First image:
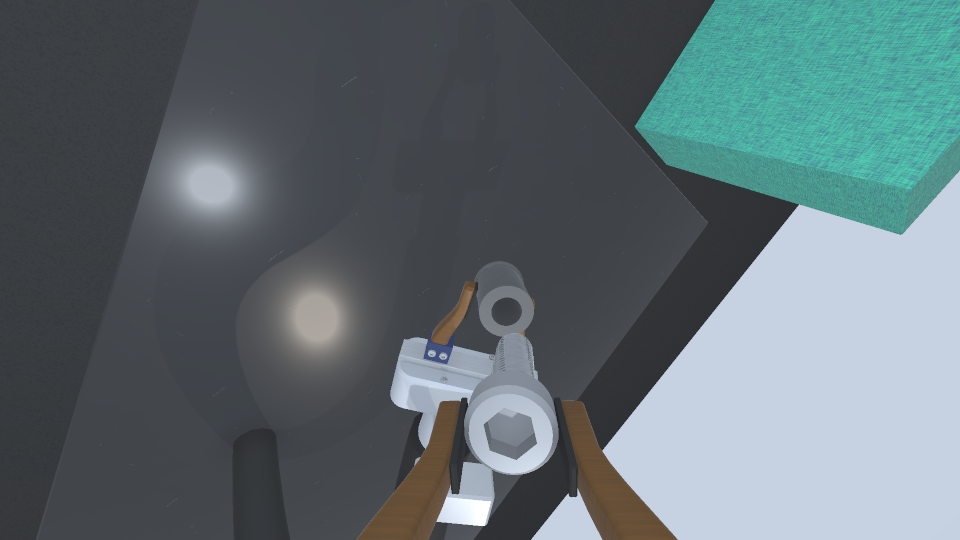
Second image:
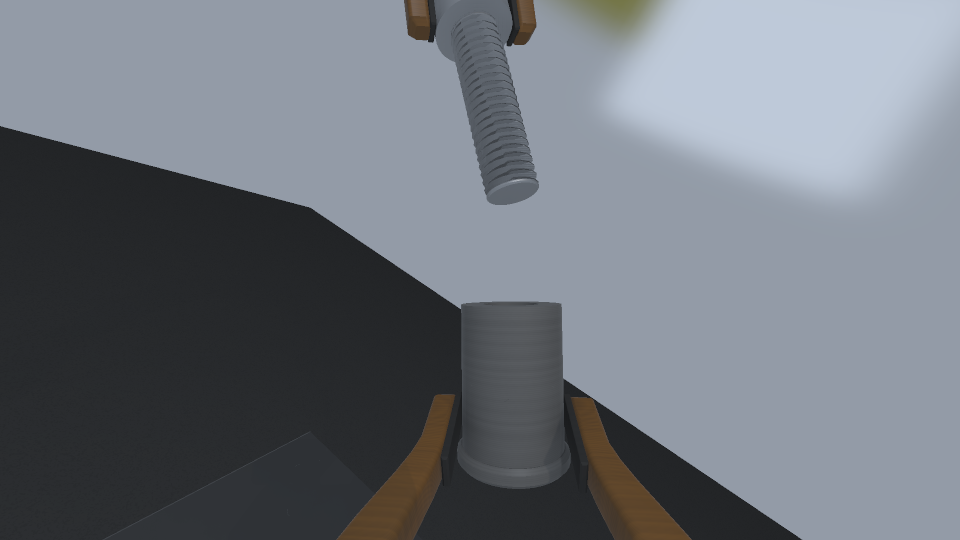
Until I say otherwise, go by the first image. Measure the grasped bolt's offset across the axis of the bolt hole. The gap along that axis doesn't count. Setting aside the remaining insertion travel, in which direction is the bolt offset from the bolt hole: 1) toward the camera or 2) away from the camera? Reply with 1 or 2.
2
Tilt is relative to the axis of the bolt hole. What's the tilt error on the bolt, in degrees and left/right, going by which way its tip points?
6° right
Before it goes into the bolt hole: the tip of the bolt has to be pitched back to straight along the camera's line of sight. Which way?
Toward the lens
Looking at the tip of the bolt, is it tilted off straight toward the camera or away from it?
Away
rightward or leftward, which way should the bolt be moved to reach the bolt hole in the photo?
rightward
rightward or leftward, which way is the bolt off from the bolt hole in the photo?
leftward
